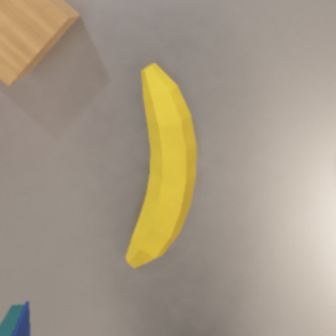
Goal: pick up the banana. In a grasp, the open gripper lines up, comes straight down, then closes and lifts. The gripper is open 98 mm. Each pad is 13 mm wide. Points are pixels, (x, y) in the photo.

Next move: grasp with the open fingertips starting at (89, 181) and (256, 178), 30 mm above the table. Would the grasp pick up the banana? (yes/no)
no
